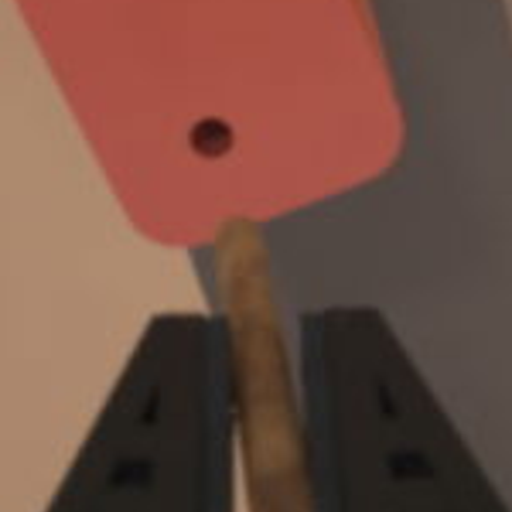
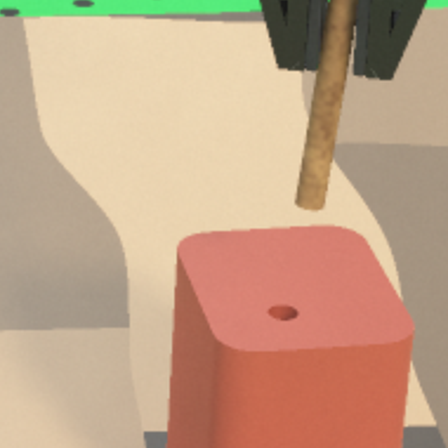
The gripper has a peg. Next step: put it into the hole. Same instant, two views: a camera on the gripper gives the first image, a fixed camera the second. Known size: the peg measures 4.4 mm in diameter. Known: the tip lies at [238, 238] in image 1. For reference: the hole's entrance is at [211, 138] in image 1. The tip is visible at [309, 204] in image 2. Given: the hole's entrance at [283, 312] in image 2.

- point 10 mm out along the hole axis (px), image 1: [210, 186]
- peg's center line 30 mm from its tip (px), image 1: [270, 434]
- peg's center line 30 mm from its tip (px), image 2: [341, 14]
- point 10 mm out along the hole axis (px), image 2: [287, 255]
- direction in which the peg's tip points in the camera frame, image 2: [-0.10, 0.90, 0.42]
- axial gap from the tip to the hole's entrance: 19.1 mm
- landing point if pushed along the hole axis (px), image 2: [300, 315]
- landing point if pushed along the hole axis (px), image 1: [237, 139]
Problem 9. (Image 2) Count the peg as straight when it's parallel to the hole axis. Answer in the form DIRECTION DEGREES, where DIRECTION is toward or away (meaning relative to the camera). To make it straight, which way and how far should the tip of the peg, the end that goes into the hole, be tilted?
away 5.0
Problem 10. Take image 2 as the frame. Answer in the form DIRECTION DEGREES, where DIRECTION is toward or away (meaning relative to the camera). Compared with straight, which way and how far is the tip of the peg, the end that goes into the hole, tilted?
toward 5.0
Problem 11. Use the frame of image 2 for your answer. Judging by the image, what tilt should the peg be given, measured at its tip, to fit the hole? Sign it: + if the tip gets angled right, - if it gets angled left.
4.6°
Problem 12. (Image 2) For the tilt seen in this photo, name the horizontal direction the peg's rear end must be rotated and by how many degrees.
Left, 4.6°
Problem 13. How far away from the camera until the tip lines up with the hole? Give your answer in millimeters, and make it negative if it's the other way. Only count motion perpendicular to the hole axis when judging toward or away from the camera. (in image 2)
0.5
